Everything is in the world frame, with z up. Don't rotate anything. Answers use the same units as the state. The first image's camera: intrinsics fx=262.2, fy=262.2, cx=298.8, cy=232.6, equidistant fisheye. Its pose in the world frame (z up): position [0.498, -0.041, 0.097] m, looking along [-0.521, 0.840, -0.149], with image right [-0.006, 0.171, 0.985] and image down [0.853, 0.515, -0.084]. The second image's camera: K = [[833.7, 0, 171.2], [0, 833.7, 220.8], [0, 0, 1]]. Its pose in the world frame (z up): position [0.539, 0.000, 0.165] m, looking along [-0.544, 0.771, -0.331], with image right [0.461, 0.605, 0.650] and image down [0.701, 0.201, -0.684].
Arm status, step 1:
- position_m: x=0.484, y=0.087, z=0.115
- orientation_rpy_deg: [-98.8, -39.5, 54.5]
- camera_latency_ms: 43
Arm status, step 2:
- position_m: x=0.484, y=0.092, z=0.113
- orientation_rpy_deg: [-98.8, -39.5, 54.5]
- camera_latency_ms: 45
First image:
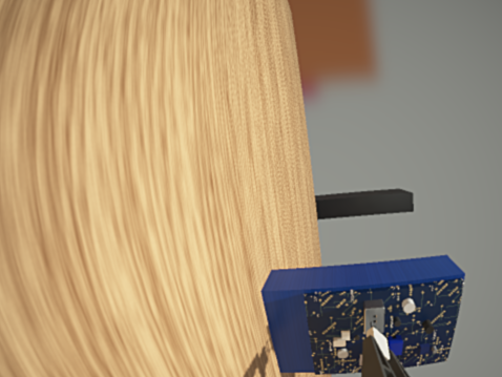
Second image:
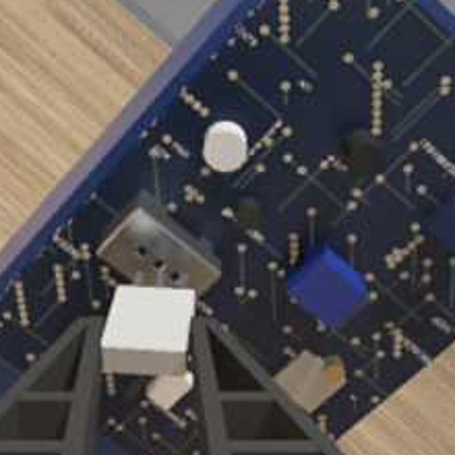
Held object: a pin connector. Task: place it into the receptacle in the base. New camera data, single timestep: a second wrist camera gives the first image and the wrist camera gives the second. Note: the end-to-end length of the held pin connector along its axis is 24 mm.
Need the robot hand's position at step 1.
x=0.484, y=0.087, z=0.115

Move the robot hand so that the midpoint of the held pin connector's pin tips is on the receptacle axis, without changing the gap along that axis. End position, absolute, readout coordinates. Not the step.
x=0.483, y=0.091, z=0.113
